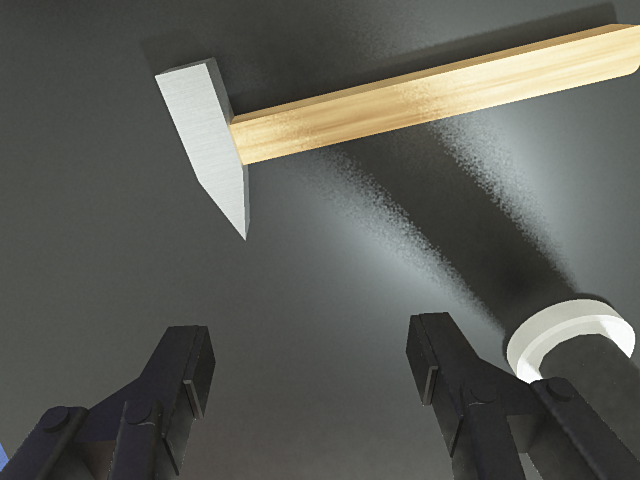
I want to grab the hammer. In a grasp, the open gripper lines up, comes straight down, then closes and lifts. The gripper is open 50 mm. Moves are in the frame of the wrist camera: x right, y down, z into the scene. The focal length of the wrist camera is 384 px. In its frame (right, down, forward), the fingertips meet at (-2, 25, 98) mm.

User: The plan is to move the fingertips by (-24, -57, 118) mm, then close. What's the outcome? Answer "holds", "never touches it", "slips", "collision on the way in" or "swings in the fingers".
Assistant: collision on the way in

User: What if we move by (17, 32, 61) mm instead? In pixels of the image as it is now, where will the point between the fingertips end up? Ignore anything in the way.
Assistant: (354, 377)

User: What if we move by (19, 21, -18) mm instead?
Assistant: (400, 460)

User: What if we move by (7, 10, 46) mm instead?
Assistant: (331, 332)

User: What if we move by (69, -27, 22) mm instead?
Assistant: (533, 233)
